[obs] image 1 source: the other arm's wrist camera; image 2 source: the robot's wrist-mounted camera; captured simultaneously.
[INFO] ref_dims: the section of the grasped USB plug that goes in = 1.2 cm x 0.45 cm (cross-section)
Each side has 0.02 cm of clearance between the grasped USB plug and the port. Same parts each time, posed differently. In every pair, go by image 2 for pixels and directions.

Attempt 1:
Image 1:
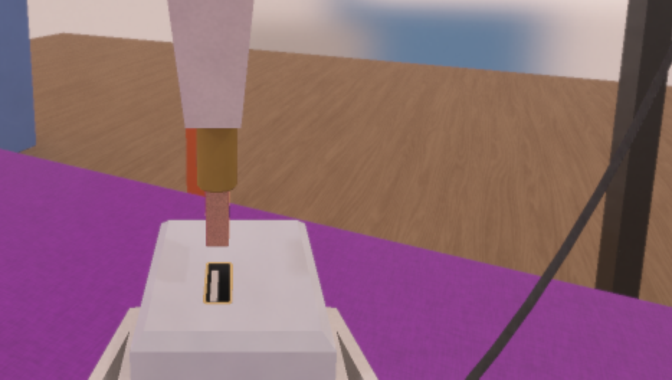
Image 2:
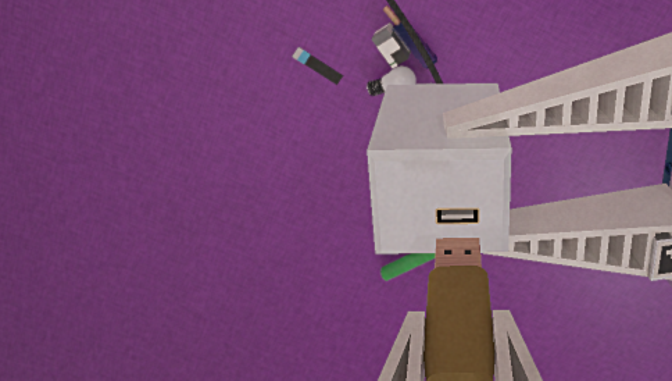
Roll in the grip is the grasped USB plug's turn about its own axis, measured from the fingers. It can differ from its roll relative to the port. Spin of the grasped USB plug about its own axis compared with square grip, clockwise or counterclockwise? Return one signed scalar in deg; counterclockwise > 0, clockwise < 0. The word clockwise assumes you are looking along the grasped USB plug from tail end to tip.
0

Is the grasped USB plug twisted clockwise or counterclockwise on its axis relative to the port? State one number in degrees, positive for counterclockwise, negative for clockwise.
0

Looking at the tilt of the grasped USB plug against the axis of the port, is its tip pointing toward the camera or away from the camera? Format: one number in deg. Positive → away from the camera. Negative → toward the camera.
0

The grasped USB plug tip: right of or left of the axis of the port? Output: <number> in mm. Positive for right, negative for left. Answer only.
0
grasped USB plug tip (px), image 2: [457, 243]
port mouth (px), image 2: [457, 216]
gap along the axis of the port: 12 mm

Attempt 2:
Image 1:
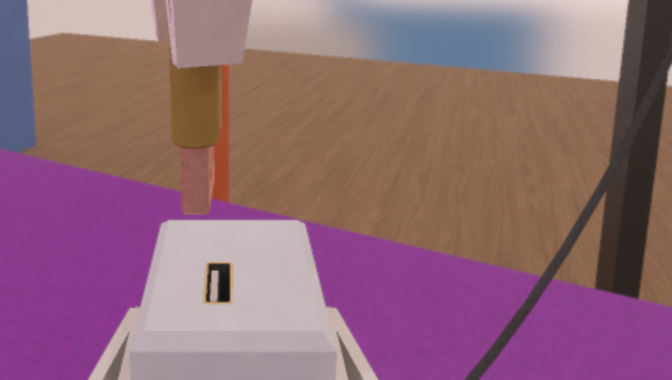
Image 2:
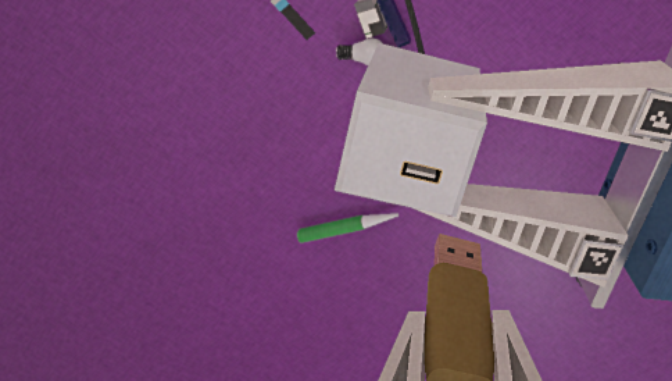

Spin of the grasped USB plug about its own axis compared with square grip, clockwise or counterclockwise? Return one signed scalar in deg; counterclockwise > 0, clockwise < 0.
-18

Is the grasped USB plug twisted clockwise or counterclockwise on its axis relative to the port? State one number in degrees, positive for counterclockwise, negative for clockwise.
-2

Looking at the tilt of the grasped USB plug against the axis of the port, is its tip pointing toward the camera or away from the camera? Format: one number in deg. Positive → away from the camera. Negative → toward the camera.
0

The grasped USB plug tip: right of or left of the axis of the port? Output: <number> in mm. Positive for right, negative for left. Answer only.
12
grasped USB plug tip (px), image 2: [457, 244]
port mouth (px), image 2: [421, 172]
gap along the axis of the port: 26 mm
